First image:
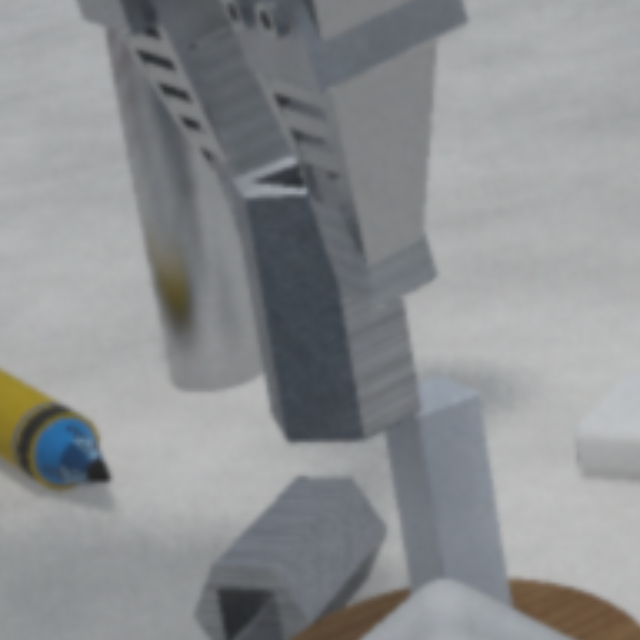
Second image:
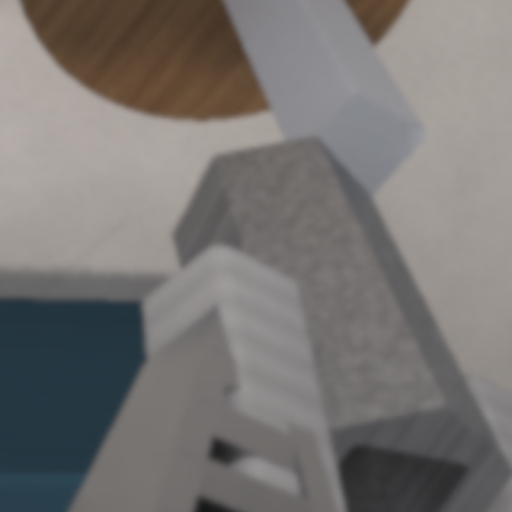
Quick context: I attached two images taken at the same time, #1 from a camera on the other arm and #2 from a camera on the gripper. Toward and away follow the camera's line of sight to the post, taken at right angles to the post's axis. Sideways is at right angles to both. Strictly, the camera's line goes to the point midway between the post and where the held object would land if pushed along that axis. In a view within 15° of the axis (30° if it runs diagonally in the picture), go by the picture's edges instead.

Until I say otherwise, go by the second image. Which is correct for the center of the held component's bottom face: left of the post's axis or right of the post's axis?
left

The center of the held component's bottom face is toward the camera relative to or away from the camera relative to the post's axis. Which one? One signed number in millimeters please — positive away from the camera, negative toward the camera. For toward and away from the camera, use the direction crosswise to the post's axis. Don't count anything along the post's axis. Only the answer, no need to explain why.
+3

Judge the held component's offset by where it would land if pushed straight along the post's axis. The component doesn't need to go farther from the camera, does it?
No, it doesn't.

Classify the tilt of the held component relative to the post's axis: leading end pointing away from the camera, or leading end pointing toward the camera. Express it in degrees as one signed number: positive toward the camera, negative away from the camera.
0

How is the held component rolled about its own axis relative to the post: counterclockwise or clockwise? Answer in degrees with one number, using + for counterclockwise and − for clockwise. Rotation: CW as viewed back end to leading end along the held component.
+13
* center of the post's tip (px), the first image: (428, 395)
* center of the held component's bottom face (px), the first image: (345, 414)
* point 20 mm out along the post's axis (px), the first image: (404, 243)
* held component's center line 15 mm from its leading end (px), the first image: (326, 300)
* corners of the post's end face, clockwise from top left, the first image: (377, 398), (439, 375), (481, 393), (417, 417)
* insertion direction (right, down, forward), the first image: [0.16, 0.97, 0.18]
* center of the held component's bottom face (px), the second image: (270, 212)
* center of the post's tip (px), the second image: (361, 148)
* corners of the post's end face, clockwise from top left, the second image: (355, 91), (430, 132), (366, 202), (292, 164)
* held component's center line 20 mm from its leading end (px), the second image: (334, 377)
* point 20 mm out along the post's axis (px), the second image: (444, 304)
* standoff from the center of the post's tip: 0 mm
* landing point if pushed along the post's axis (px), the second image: (270, 211)
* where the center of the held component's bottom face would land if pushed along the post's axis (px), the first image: (346, 416)
